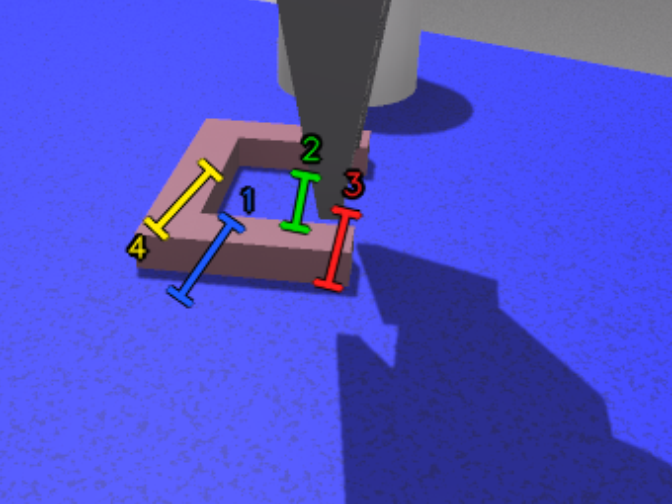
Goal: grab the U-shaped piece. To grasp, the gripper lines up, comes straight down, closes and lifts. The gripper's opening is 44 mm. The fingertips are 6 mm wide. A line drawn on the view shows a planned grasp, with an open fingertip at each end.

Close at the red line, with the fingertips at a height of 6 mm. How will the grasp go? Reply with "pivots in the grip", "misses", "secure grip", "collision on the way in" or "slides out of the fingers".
secure grip
